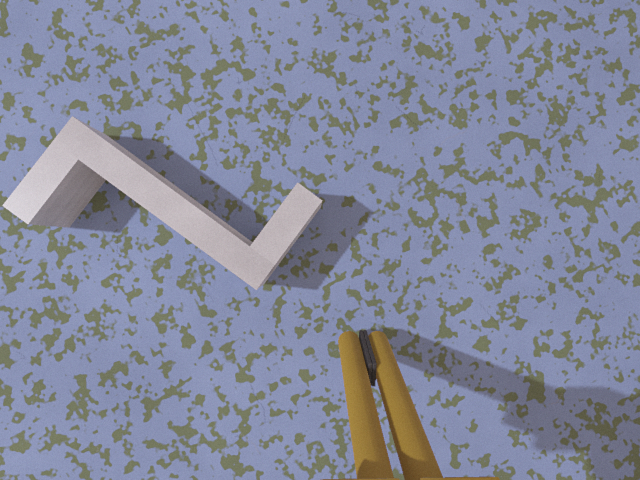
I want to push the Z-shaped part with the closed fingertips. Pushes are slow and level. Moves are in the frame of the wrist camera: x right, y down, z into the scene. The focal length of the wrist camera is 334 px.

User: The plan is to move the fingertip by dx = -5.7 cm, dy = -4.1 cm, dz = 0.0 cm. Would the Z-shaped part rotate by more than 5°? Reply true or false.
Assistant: false
